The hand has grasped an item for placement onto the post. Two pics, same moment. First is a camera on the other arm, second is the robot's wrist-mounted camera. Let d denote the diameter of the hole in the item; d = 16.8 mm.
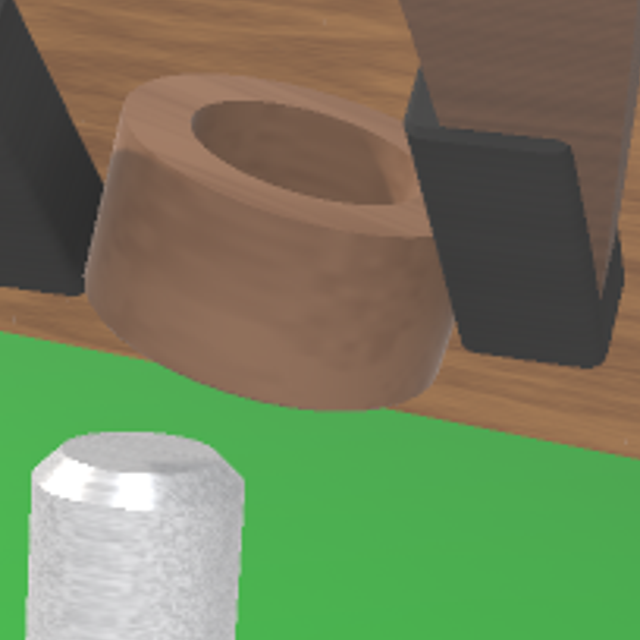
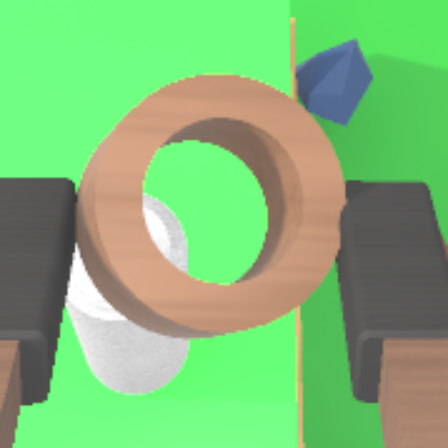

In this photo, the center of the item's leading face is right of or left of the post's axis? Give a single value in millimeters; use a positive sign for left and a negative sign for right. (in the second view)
-8.6

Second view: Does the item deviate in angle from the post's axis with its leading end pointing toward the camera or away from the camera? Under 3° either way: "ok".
Away

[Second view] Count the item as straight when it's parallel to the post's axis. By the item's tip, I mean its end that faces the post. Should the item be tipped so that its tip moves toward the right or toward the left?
Its tip should move toward the right.

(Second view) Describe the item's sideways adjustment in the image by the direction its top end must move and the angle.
Left, 13°

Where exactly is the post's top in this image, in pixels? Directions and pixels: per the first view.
[140, 452]

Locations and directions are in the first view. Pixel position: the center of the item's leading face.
[262, 321]

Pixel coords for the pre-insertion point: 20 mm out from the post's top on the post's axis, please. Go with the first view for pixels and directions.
[154, 180]

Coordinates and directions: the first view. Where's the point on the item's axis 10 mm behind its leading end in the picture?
[297, 193]

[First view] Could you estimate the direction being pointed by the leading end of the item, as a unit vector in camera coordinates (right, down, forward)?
[-0.26, 0.85, 0.46]

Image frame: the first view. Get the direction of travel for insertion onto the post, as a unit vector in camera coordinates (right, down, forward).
[-0.07, 0.96, 0.28]

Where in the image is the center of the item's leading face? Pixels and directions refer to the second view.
[193, 216]

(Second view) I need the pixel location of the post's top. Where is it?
[119, 249]

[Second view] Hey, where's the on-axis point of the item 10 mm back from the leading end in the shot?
[216, 203]

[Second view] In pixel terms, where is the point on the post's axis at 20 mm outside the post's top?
[109, 197]

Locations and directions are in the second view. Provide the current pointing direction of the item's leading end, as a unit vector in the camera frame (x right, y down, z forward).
[-0.35, 0.28, 0.90]

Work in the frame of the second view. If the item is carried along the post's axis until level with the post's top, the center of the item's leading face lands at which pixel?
[193, 243]

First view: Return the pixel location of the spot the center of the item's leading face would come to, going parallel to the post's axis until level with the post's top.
[253, 467]

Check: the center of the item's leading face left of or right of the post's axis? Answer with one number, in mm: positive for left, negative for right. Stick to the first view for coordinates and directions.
-8.3

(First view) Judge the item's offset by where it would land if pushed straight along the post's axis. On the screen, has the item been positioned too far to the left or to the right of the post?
It has been positioned too far to the right.
